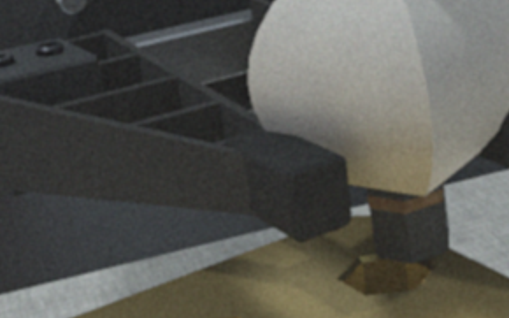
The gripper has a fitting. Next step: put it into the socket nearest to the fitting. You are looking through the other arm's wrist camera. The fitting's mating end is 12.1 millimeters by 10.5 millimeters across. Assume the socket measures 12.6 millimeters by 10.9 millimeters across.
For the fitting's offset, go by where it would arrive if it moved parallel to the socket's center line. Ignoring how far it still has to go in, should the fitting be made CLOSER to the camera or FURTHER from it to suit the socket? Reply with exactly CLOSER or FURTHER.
CLOSER
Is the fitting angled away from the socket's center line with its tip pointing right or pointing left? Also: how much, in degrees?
right, 1.7°
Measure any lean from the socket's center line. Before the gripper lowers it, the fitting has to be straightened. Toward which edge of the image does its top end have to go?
Right
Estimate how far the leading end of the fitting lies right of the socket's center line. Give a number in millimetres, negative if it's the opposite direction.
4.2
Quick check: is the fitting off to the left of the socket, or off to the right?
It's off to the right.
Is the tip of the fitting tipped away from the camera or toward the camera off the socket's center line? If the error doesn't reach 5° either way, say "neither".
neither
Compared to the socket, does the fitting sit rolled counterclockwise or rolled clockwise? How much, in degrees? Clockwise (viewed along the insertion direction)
counterclockwise, 21.3°
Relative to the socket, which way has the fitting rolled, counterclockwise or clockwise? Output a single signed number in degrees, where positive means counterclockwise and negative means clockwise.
21.3
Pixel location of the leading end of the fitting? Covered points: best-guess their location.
x=413, y=245
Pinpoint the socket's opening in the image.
x=387, y=272
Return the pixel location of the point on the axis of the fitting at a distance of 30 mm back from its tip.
x=387, y=48
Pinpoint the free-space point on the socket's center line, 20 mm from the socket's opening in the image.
x=372, y=140
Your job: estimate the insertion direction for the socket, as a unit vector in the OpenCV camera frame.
[0.08, 0.90, 0.42]
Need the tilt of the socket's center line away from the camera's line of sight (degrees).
62.9°
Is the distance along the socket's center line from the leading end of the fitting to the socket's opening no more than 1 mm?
yes
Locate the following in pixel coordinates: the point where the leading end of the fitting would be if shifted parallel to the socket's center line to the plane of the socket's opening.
x=414, y=249
